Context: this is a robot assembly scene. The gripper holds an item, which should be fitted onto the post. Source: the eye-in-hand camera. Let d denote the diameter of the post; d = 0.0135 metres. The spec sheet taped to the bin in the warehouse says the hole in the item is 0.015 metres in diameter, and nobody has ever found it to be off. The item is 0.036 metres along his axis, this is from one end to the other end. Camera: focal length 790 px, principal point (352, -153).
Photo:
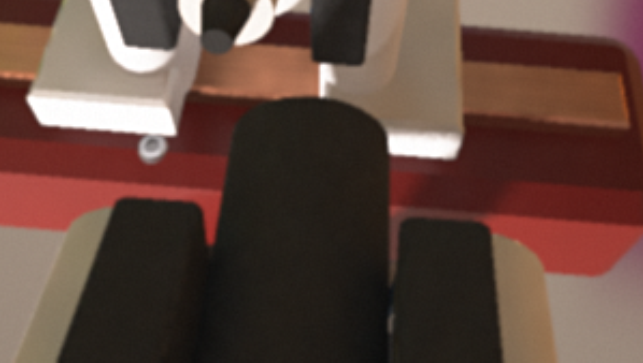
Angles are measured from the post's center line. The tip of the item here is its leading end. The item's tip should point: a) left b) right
b
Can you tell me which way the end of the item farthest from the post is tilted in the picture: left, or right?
Right
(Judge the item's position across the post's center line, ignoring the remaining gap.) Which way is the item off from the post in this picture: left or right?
right
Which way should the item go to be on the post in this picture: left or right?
left
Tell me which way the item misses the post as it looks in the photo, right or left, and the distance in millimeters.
Right, 13.3 millimeters
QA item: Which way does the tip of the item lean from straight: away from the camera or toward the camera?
The tip leans 8° toward the camera.
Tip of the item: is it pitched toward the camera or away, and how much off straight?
Toward, 8°
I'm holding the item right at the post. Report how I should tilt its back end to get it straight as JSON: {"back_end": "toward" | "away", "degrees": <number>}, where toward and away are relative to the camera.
{"back_end": "toward", "degrees": 8}
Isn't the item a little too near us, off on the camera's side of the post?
No
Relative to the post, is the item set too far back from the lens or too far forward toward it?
Too far back from the lens, 1.8 mm.
